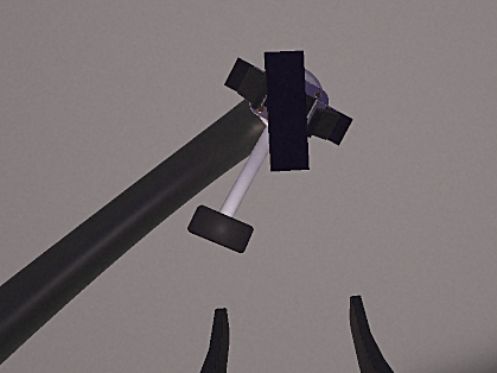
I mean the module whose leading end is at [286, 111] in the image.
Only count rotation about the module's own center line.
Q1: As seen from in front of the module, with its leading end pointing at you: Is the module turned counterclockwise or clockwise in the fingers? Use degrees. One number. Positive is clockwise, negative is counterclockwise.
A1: -30.8

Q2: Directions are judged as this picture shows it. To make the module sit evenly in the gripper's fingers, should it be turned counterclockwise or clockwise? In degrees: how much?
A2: 30.8° clockwise

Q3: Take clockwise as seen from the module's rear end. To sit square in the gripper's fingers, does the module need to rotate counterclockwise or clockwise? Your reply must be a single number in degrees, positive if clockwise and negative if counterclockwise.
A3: -30.8

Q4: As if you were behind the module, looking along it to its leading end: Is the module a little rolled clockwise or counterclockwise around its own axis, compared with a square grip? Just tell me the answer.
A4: Clockwise
